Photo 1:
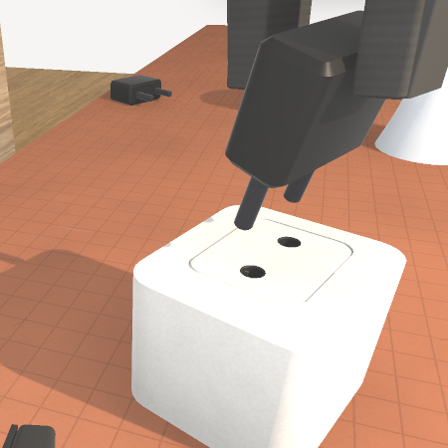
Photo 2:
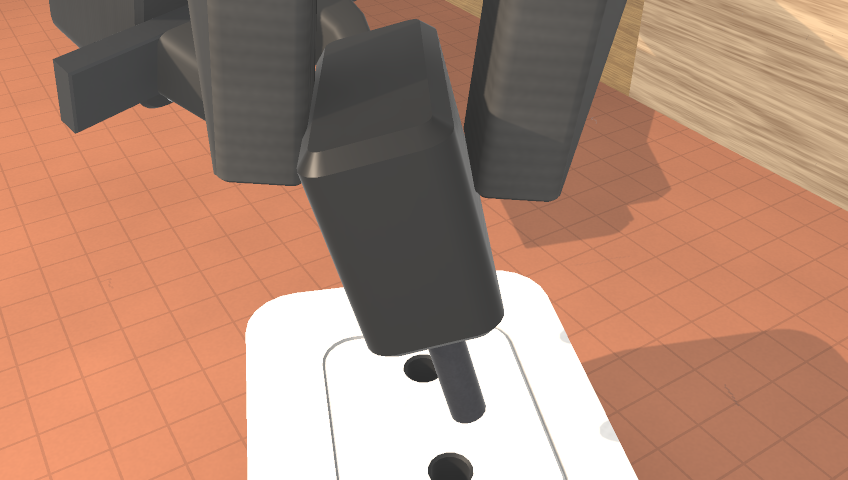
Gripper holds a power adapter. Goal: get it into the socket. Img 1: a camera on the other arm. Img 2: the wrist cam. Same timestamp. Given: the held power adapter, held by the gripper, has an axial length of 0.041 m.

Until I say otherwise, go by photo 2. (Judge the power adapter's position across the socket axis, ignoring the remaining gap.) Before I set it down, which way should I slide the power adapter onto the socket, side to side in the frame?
Left

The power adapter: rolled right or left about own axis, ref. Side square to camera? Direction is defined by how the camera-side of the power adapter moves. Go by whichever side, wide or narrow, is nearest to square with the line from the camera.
left

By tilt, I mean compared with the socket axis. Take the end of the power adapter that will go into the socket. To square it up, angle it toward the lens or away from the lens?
Away from the lens

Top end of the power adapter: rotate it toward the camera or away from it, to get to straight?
Toward

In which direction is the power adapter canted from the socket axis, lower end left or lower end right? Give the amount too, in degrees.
right, 15 degrees

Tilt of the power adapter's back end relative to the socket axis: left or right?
left

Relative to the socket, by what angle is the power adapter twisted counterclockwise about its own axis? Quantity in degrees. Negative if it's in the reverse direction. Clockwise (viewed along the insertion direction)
-8

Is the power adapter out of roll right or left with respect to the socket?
left
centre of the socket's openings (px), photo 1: (271, 256)
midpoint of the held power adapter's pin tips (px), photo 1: (267, 211)
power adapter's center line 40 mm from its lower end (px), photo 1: (343, 38)
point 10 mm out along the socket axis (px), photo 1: (278, 219)
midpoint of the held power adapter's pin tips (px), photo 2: (462, 360)
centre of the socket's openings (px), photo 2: (436, 415)
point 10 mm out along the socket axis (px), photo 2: (436, 364)
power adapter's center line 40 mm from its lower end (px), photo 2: (373, 83)
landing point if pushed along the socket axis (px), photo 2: (460, 416)
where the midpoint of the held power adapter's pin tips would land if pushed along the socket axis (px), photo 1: (260, 250)

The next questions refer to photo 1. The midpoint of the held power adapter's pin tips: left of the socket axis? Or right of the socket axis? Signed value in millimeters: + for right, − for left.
-2.8

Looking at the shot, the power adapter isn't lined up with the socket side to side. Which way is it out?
Left
